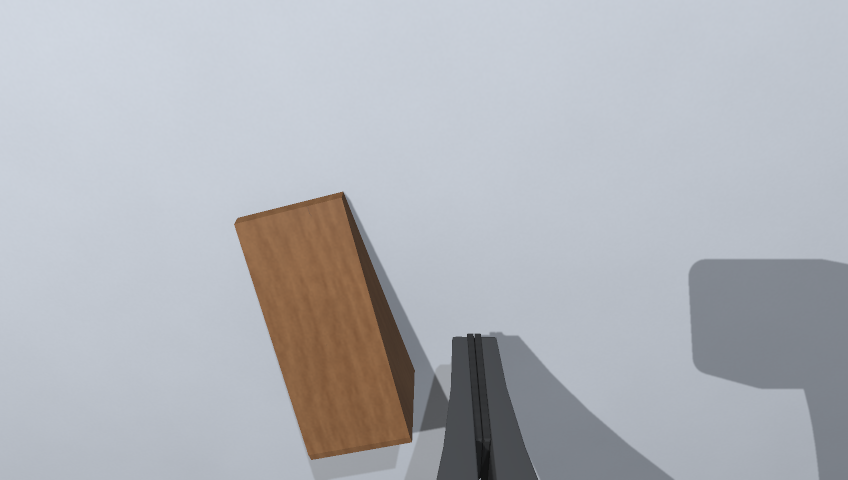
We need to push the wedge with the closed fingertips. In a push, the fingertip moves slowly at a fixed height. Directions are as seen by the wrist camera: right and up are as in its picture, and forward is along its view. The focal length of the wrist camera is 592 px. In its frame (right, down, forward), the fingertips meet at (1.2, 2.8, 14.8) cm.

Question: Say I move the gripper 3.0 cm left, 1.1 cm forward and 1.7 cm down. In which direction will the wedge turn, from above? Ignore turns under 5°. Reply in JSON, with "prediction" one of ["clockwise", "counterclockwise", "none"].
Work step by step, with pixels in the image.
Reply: The push goes from (472, 353) to (357, 407).
In the image, it goes mostly left.
The center of mass is at (339, 344). Projected to the push's height, it's at (337, 355).
The push's line passes below the center of mass.
Pushing left, below the center of mass, turns it clockwise.
Answer: {"prediction": "clockwise"}
